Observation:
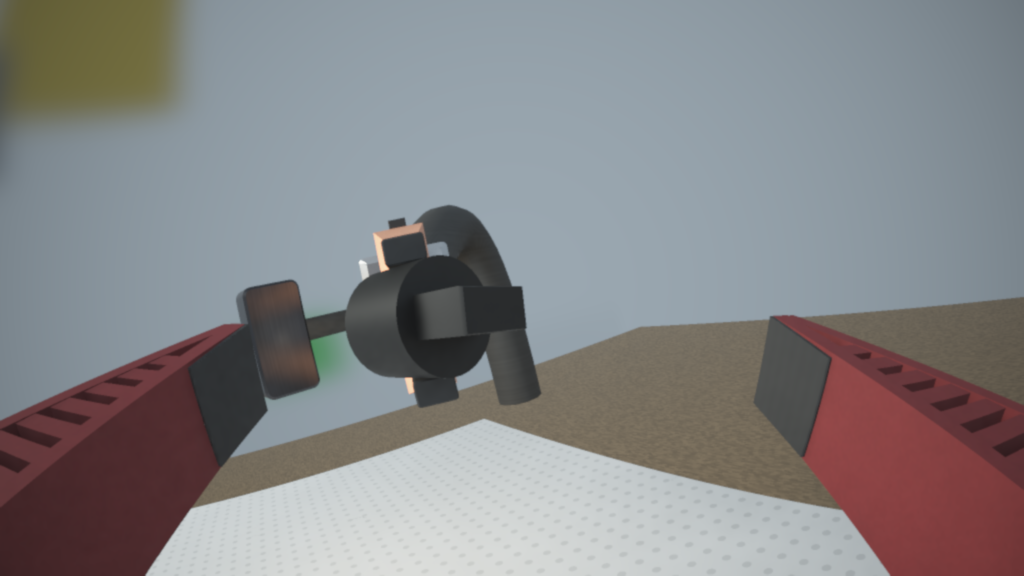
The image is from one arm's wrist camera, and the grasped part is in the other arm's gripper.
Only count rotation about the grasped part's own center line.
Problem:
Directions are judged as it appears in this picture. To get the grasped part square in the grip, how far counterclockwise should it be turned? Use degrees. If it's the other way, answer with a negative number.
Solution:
9.1
